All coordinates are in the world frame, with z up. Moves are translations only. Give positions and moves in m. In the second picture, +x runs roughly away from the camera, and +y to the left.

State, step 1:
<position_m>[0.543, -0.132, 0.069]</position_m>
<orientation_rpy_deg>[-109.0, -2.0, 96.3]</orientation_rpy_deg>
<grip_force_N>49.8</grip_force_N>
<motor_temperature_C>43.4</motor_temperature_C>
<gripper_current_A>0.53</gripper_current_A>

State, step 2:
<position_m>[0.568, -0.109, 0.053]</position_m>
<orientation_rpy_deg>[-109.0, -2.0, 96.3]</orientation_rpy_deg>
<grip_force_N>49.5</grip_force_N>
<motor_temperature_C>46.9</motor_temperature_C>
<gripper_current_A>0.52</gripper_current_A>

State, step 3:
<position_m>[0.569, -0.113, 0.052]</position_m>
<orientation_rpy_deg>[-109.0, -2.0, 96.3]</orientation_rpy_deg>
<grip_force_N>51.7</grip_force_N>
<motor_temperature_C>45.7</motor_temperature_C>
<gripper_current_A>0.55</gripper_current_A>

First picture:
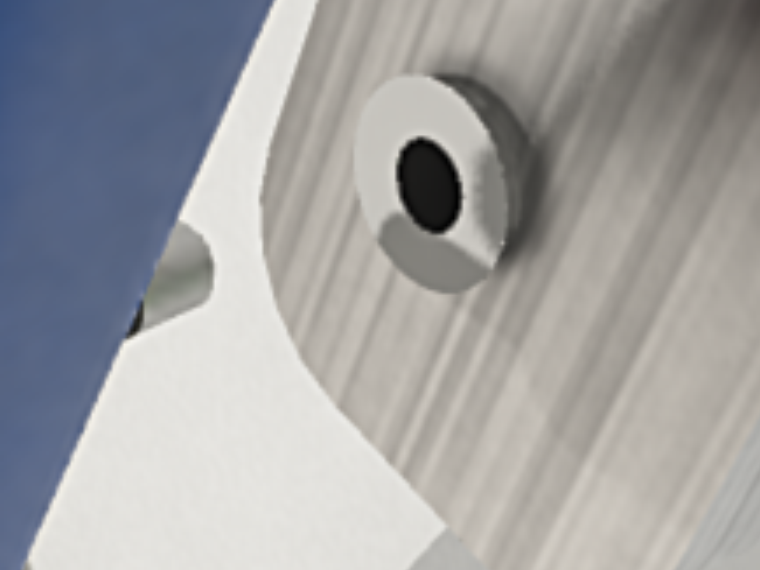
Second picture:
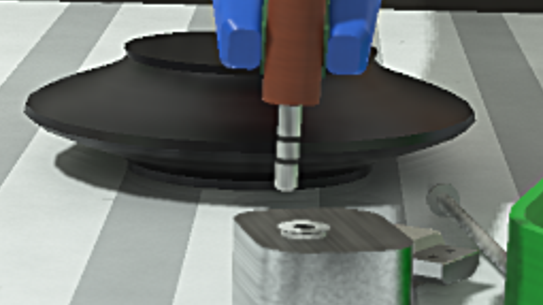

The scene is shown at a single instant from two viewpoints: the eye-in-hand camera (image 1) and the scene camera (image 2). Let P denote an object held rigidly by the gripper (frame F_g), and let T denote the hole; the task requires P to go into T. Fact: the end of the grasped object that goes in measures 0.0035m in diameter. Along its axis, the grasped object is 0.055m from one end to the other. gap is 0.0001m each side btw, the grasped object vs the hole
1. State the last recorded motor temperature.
45.7 C
